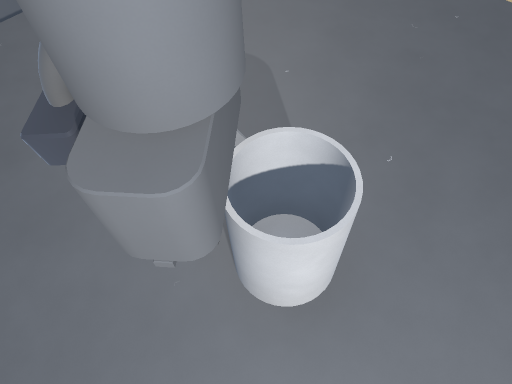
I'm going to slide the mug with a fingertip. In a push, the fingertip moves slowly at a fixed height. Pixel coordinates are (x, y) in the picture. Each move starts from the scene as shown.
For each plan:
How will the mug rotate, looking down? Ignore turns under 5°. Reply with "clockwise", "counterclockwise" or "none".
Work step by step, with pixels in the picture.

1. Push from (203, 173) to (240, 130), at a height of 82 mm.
Center of mass: (280, 222)
Looking along the push, its line passes 46 mm left of the center of mass.
Pushing on the left turns it clockwise.
Answer: clockwise

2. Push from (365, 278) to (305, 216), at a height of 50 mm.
Center of mass: (280, 222)
Looking along the push, its line passes 13 mm right of the center of mass.
Pushing on the right turns it counterclockwise.
Answer: counterclockwise

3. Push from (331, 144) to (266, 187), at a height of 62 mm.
Center of mass: (280, 222)
Looking along the push, its line passes 18 mm right of the center of mass.
Pushing on the right turns it counterclockwise.
Answer: counterclockwise

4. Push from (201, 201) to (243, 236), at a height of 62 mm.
Center of mass: (280, 222)
Looking along the push, its line passes 29 mm right of the center of mass.
Pushing on the right turns it counterclockwise.
Answer: counterclockwise
